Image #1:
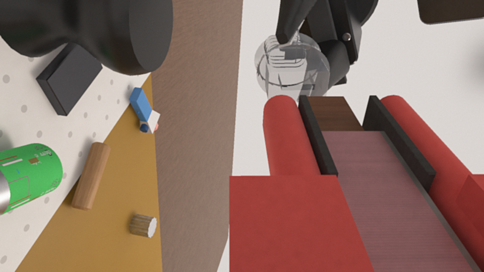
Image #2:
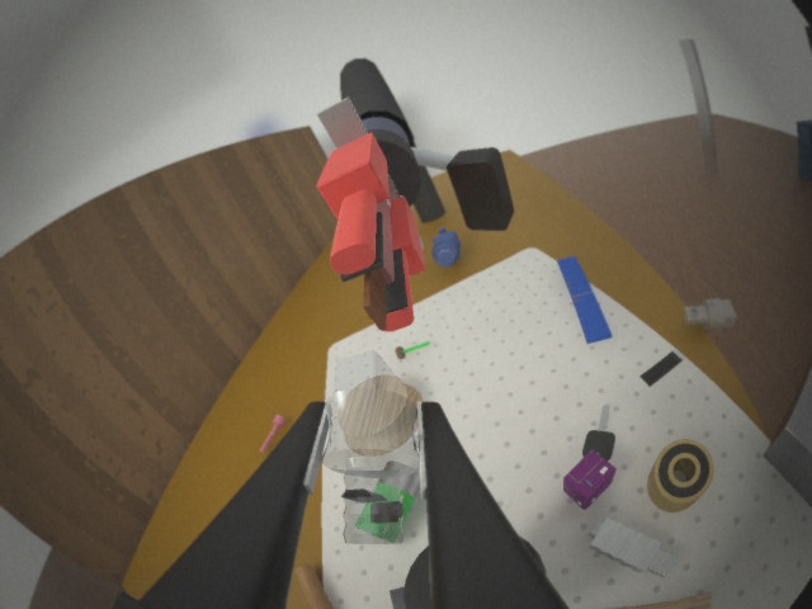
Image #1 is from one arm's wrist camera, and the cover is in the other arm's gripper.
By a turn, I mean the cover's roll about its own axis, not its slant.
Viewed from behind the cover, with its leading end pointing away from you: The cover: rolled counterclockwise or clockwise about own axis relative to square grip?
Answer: Counterclockwise

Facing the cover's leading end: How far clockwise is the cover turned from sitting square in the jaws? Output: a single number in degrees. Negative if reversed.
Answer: 21

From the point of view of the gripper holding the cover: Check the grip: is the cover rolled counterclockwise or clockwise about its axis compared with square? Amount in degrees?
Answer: 21° counterclockwise
